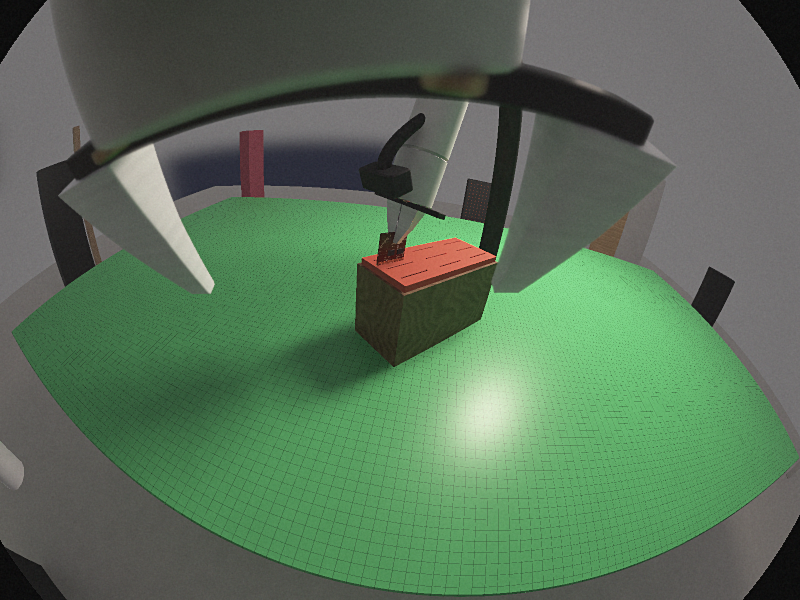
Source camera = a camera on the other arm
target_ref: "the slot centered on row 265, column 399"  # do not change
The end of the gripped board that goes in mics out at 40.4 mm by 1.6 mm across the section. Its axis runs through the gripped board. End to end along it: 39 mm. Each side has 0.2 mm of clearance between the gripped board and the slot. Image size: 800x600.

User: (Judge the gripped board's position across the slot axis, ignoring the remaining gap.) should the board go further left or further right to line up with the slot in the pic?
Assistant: further right

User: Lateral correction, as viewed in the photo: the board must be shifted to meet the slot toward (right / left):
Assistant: Right

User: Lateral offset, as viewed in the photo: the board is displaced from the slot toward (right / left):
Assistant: Left
